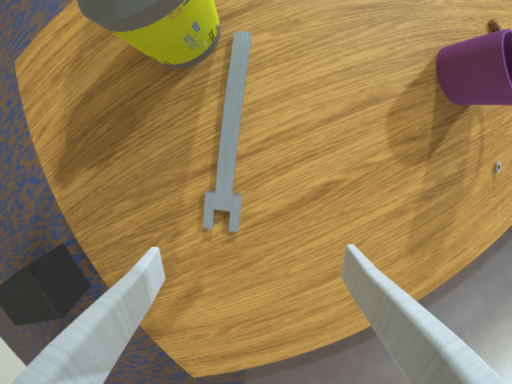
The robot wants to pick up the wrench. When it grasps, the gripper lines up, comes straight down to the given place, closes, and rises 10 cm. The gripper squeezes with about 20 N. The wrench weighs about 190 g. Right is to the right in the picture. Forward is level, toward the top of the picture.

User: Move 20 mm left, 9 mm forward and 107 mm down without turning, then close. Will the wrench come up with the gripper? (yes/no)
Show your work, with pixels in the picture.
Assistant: Open fingertips: [181, 188] and [276, 187]
Their height above the table: 6 mm
Way in: clear.
The fingers overlap it by 3 mm from their tips.
Width at the pads: 31 mm
Once gripped, the pads press on it head-on.
Weight: about 190 g
Center of mass: [229, 140], 43 mm horizontally from the middle of where it's gripped
The pads can hold that.
Answer: yes

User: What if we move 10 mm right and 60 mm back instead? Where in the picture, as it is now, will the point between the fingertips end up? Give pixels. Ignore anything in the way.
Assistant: [270, 348]

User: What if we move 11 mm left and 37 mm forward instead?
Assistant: [223, 184]

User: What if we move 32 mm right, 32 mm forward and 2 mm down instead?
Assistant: [329, 195]

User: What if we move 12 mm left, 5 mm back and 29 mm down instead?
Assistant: [231, 245]

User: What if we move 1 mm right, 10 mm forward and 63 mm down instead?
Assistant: [253, 201]

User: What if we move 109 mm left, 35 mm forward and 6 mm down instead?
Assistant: [52, 188]

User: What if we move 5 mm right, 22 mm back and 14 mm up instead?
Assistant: [264, 323]
